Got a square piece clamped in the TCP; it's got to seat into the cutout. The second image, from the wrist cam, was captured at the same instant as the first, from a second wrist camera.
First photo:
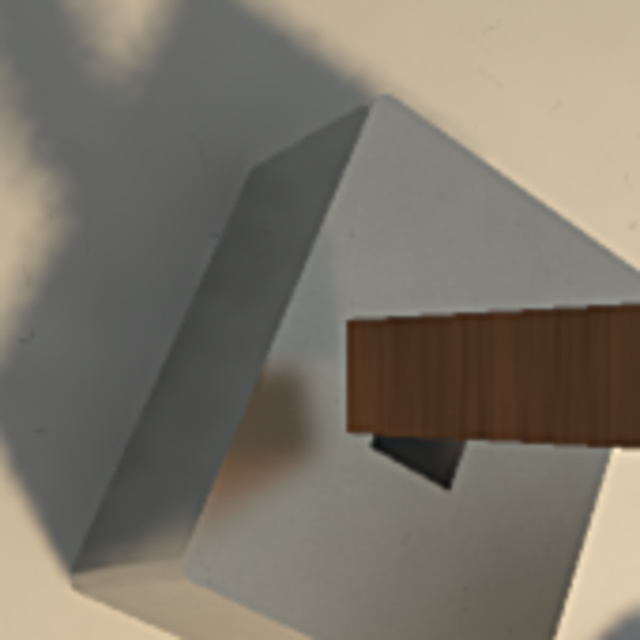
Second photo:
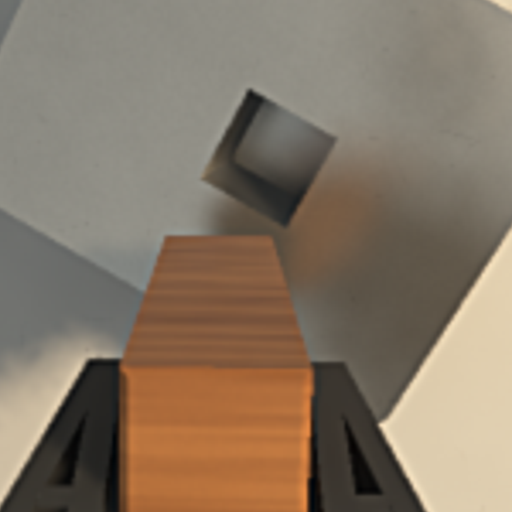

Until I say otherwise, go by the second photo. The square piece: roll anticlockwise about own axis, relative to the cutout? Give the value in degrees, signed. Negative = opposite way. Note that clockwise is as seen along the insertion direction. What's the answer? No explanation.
+28
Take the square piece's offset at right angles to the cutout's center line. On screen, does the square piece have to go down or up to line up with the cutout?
Up
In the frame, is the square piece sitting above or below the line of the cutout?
Below
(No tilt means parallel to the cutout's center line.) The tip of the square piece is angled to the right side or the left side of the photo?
It is angled to the left side.
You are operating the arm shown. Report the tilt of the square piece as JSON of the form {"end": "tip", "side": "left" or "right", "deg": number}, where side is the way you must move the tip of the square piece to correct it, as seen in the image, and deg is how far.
{"end": "tip", "side": "right", "deg": 9}
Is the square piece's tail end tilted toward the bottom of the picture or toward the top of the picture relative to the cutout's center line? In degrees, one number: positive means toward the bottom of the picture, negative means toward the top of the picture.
-1
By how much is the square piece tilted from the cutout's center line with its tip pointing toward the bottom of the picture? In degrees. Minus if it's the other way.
+1
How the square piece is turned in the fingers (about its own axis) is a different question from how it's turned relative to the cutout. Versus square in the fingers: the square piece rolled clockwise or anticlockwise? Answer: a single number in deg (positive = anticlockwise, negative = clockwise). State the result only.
0
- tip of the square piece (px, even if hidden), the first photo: (390, 376)
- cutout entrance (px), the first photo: (426, 424)
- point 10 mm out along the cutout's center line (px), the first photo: (459, 417)
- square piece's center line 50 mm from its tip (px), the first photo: (605, 376)
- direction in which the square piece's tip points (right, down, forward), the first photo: [-0.64, 0.00, 0.77]
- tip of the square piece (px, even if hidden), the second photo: (217, 287)
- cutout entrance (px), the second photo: (267, 159)
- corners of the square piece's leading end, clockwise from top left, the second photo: (170, 240), (265, 241), (262, 334), (169, 333)
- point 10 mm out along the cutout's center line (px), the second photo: (260, 163)
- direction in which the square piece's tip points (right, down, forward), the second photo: [0.08, -0.27, 0.96]
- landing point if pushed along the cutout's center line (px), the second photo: (234, 268)
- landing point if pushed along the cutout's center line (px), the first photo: (326, 394)
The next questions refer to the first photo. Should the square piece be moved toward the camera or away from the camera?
away from the camera
